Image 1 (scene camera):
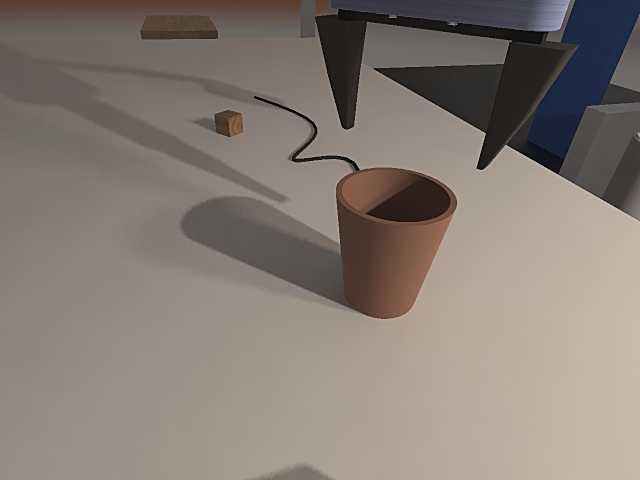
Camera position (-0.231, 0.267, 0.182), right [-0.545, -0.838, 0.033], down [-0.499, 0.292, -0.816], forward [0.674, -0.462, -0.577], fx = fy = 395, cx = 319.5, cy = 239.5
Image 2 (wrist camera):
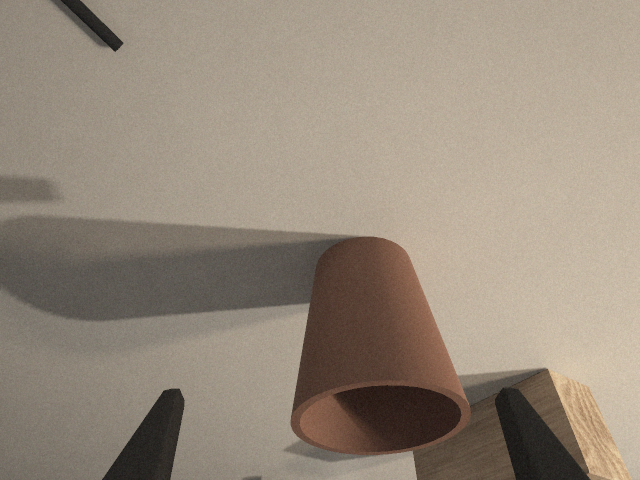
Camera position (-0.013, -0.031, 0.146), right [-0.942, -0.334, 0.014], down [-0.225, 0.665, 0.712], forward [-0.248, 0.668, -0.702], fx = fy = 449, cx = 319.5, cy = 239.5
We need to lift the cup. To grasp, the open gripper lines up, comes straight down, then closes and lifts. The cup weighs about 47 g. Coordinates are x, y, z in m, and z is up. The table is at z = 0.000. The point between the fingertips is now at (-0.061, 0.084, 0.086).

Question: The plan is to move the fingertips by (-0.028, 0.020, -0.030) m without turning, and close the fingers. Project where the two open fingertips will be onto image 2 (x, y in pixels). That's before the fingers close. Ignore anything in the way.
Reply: (266, 353) and (506, 353)

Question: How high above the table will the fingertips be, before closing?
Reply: 0.056 m

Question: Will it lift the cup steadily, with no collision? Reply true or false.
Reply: true

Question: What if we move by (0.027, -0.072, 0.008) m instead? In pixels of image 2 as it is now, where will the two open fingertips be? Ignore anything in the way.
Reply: (51, 215) and (639, 219)

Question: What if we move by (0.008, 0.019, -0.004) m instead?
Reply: (151, 404) and (439, 403)

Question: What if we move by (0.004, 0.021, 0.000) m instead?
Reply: (162, 422) and (449, 421)

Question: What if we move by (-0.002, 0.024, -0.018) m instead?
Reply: (189, 375) and (448, 374)
